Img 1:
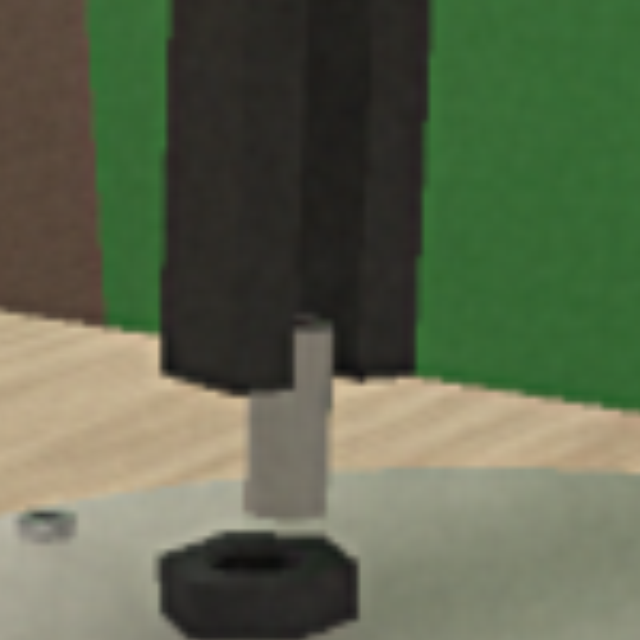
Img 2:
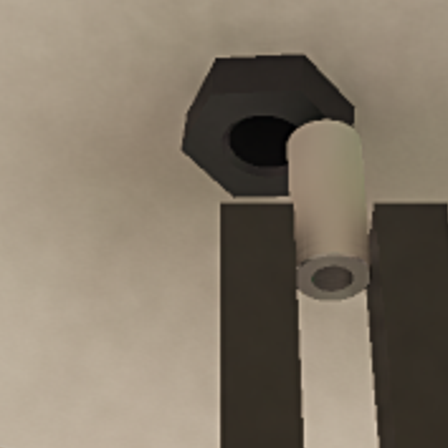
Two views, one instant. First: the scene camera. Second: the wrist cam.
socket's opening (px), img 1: (256, 558)
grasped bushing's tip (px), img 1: (285, 511)
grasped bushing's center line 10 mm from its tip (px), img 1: (289, 397)
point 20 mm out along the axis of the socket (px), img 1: (245, 328)
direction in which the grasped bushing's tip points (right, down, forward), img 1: [-0.07, 0.94, 0.32]
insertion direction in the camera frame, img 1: [0.00, 0.92, 0.39]
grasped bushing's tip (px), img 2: (324, 145)
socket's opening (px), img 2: (265, 146)
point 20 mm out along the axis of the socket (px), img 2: (247, 305)
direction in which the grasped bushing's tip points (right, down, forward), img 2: [0.00, -0.80, 0.60]
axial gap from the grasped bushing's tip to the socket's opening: 2 mm
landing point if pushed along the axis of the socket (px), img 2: (325, 129)
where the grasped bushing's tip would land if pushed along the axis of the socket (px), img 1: (286, 536)

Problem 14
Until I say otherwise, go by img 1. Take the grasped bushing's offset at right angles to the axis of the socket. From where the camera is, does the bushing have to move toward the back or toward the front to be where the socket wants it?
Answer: front

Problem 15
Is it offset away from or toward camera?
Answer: Away

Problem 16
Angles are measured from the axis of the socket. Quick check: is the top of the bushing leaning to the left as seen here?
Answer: No.

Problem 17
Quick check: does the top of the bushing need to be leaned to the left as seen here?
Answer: Yes.

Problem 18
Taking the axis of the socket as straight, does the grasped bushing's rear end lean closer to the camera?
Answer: no

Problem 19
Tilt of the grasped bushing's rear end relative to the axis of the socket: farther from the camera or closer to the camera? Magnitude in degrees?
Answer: farther, 4°

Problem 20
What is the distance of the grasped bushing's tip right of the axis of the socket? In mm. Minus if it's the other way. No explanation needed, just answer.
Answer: 3

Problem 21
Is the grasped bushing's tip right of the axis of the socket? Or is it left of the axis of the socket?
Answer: right

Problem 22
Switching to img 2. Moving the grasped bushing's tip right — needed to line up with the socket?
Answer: no

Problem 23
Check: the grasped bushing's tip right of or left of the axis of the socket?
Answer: right
